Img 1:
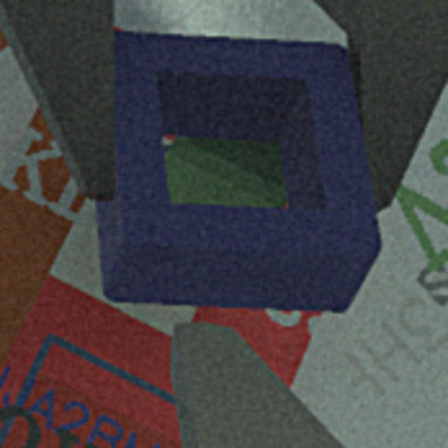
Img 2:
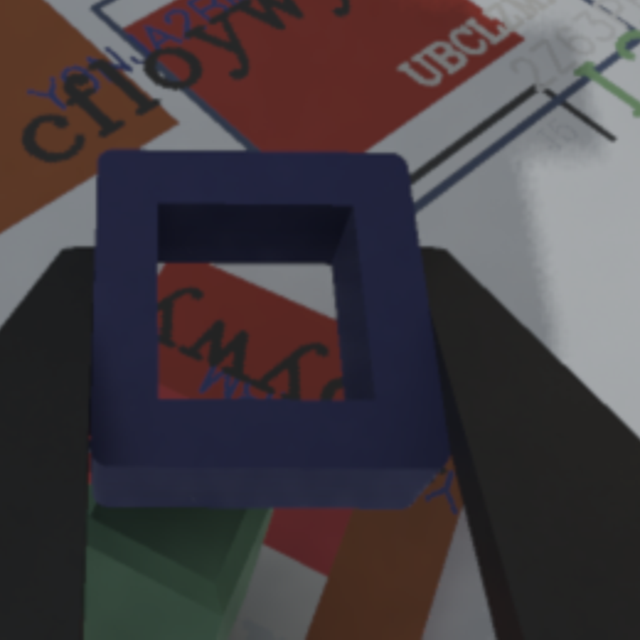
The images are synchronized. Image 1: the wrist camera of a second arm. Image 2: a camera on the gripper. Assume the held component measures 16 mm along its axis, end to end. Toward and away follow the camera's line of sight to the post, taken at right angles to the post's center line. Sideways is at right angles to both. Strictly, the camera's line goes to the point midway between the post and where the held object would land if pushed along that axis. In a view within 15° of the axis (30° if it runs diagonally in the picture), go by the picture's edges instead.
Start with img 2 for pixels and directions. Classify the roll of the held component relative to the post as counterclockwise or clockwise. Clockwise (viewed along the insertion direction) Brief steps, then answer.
Across its lower end, its midline runs from (95, 349) to (397, 352)
Matched to the post, that would run from (112, 285) to (389, 420)
So it's rolled about 27° counterclockwise
Final answer: Counterclockwise
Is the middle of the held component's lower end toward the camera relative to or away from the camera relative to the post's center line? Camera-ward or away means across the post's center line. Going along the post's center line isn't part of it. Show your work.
Img 2: lower end at (246, 350), post at (180, 489)
Img 1: lower end at (214, 200), post at (252, 124)
Let g be the gap along the axis, d the offset away from img 2's camera, and s the offset to the right in img 2
s ≈ 4.0 mm
In img 2 it looks 16.3 mm out along the axis: 0.42 g + 0.91 d - 0.03 s = 16.3
In img 1 it looks -12.2 mm out along the axis: 0.47 g - 0.85 d - 0.24 s = -12.2
Solving: g = 4.8 mm, d = 15.9 mm
Final answer: Away
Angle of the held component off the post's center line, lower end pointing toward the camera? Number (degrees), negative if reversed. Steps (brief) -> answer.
If it were straight, the held component would be seen about 31° from end-on
It's seen about 21° from end-on
Its rear end leans 31 - 21 = 10° toward the camera, so its lower end points away from the camera
Final answer: -10
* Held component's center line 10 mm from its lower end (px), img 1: (230, 162)
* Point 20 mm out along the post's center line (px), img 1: (283, 65)
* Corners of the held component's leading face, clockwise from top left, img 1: (86, 94), (317, 106), (351, 314), (102, 303)
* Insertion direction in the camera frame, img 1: [-0.05, 0.47, 0.88]
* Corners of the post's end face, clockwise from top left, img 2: (149, 404), (268, 462), (214, 583), (88, 517)
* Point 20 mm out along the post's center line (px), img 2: (196, 400)
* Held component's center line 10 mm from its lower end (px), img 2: (255, 318)
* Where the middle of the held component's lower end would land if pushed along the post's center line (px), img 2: (241, 372)
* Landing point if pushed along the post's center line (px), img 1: (207, 213)
